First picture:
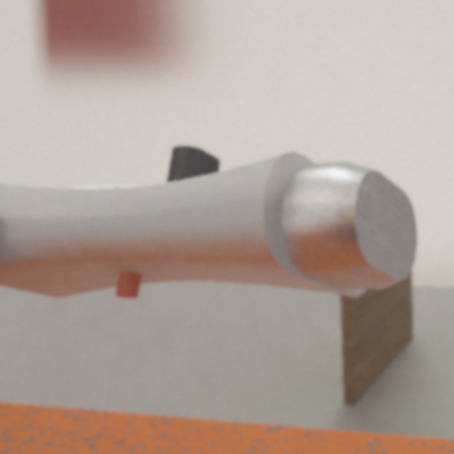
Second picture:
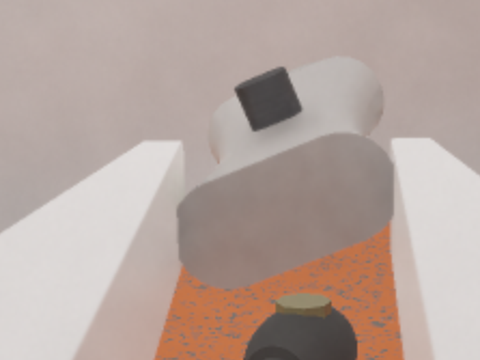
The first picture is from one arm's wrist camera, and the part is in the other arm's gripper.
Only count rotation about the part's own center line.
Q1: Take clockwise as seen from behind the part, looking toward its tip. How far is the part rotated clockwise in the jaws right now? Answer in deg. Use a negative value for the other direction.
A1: -22
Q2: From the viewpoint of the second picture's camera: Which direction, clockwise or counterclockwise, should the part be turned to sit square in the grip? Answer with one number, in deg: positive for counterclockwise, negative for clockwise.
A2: -22
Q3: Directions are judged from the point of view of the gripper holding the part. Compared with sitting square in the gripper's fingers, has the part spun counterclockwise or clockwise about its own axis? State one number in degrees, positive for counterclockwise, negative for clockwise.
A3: +22
